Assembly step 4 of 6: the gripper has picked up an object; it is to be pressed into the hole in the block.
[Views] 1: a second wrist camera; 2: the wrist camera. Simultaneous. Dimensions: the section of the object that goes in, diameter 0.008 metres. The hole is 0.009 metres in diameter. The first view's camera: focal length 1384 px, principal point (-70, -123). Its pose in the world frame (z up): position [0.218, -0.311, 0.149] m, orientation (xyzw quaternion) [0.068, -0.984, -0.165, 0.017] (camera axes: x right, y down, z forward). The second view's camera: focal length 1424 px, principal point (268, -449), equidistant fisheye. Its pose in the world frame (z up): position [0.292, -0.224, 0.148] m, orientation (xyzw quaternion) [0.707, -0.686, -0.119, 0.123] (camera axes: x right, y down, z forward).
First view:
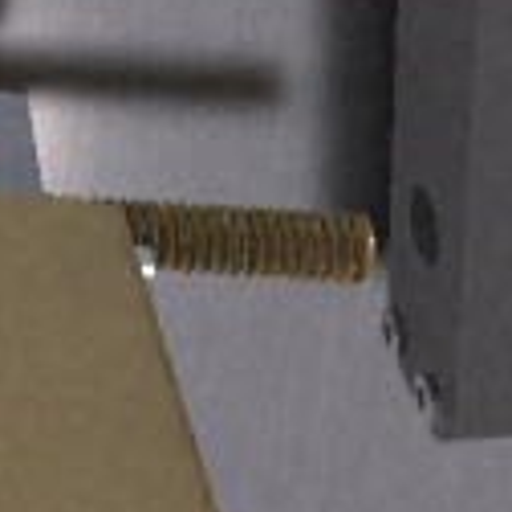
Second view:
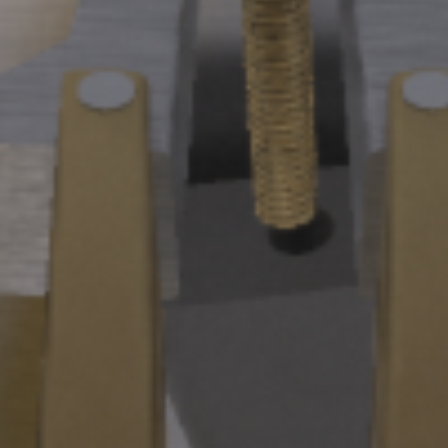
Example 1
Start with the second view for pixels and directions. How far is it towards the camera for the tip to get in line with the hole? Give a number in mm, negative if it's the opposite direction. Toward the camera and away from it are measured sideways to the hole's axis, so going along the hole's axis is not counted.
-2.9

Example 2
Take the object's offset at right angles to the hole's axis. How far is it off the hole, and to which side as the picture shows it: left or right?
1.1 mm to the left

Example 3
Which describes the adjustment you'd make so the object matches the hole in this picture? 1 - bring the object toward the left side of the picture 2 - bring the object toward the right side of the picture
2

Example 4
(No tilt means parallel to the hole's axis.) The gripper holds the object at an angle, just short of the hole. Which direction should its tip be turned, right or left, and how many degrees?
Right, 8 degrees

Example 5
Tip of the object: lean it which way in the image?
Right
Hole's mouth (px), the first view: (424, 224)
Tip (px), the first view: (364, 249)
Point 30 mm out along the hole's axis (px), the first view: (156, 244)
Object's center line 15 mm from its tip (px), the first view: (229, 240)
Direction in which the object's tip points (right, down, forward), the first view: [1.00, 0.07, 0.01]
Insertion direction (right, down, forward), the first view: [1.00, -0.08, -0.02]
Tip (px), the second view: (286, 208)
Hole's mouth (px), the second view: (300, 229)
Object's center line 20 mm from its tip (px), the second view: (280, 91)
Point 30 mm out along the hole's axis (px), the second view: (256, 64)
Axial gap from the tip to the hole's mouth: 7.5 mm
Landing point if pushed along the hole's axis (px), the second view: (296, 246)
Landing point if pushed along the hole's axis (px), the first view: (433, 245)

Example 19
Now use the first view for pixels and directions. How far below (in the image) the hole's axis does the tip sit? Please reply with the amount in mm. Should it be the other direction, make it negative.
2.2

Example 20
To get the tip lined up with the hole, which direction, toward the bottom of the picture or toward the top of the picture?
Up
